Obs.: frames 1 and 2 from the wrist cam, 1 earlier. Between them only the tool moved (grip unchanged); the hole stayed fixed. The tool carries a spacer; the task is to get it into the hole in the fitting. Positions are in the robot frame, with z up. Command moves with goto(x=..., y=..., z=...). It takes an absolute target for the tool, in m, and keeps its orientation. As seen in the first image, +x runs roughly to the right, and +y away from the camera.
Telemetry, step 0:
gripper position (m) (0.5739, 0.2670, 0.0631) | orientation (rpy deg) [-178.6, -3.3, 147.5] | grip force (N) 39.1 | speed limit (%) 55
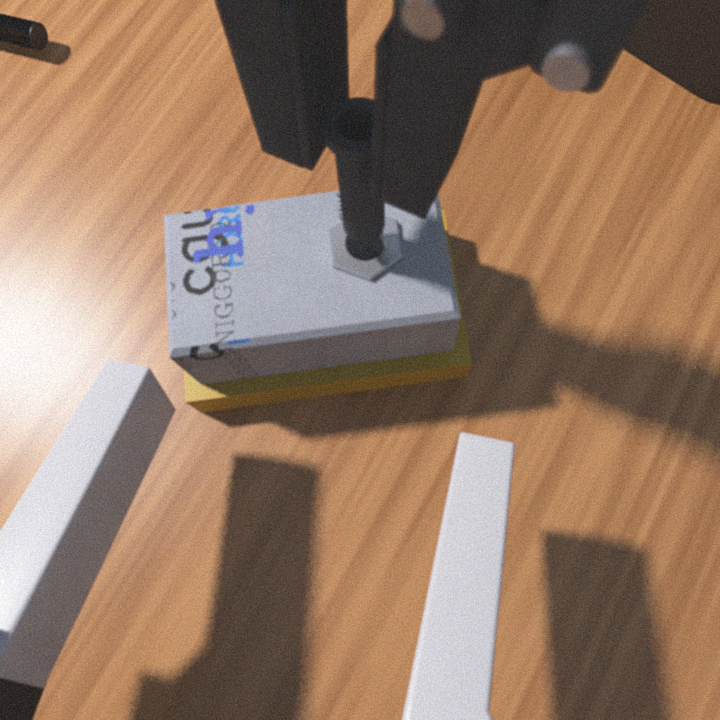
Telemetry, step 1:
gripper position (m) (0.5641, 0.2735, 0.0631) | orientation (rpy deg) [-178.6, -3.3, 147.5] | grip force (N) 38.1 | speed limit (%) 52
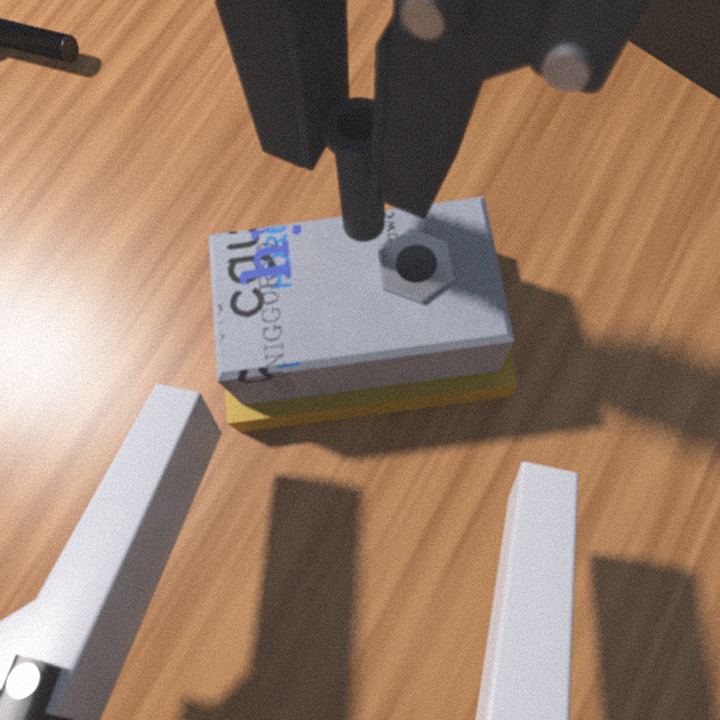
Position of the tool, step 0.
(0.5739, 0.2670, 0.0631)
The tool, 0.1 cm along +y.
goto(x=0.5641, y=0.2745, z=0.0631)
